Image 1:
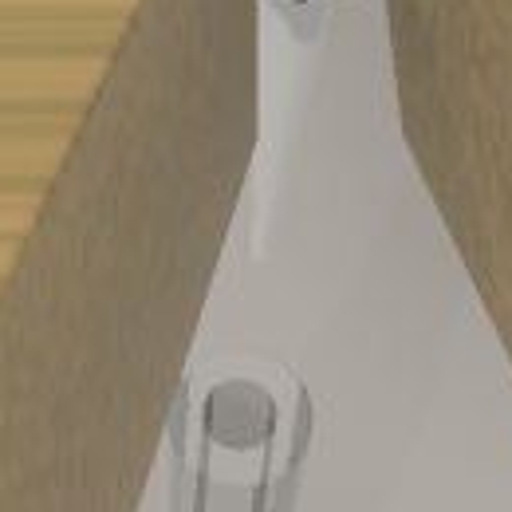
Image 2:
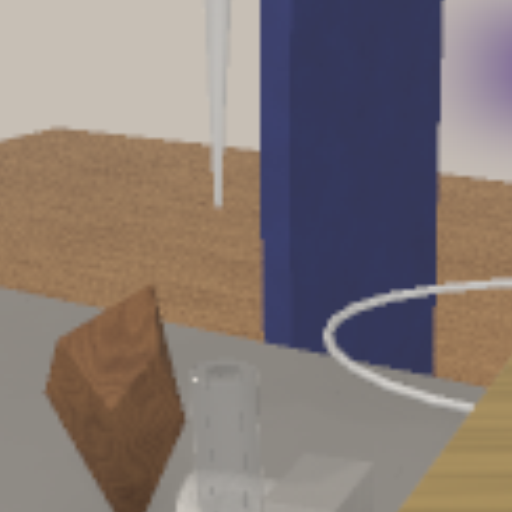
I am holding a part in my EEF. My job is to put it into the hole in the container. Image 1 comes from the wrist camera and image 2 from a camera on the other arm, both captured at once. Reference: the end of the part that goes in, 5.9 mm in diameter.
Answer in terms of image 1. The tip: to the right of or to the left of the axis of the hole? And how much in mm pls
0.2 mm right
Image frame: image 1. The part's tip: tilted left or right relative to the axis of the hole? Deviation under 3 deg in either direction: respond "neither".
neither
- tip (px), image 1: [260, 258]
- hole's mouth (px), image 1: [239, 414]
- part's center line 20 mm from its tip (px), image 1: [274, 144]
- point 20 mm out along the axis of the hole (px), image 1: [250, 324]
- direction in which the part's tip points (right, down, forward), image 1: [-0.05, 0.56, 0.83]
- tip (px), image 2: [218, 206]
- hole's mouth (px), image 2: [223, 370]
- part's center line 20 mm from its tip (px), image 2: [217, 101]
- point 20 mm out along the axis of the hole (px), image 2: [219, 272]
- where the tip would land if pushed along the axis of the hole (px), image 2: [223, 370]
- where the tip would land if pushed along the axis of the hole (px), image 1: [242, 412]
